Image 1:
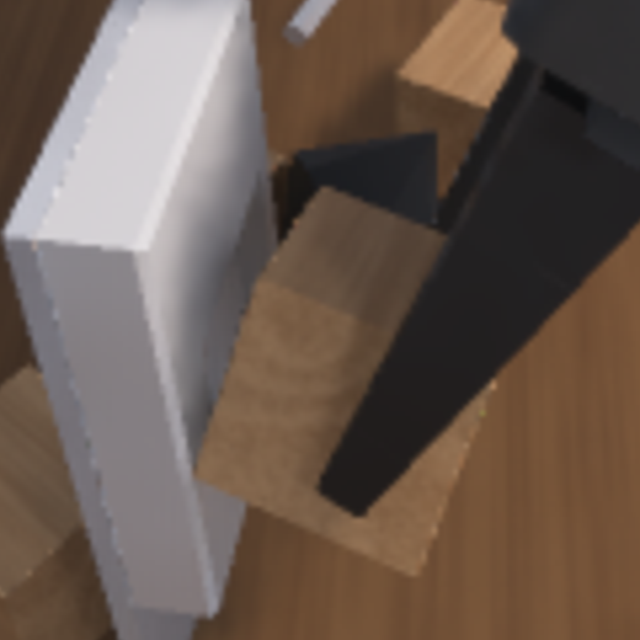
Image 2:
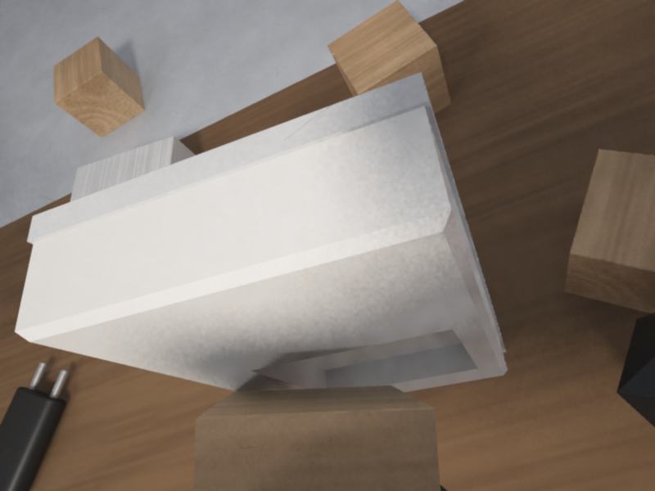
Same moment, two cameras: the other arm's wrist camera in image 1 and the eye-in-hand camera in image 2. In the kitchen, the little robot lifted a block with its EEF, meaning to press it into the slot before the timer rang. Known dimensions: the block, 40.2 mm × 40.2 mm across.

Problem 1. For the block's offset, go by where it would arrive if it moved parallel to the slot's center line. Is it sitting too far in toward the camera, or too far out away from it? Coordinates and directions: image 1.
Too far in toward the camera

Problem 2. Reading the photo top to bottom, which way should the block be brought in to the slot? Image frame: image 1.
Toward the bottom

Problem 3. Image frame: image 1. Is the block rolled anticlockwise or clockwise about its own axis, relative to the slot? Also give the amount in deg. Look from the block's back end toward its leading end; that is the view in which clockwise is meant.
23.9 degrees clockwise

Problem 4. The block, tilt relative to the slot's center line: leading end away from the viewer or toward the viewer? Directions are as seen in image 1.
Toward

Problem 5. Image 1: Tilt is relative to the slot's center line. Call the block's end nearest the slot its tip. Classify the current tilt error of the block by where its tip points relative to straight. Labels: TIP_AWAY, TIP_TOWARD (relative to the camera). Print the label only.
TIP_TOWARD
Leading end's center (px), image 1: (259, 324)
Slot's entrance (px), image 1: (244, 328)
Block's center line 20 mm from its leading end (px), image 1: (364, 368)
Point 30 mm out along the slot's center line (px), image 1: (401, 348)
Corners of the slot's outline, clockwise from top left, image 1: (260, 167), (278, 312), (228, 493), (202, 349)
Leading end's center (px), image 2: (314, 397)
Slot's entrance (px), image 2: (376, 369)
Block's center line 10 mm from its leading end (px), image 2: (315, 448)
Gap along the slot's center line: 7 mm
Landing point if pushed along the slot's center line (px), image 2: (311, 366)
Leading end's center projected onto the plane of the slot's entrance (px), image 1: (223, 319)

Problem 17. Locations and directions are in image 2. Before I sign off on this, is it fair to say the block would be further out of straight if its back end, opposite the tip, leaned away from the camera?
Yes
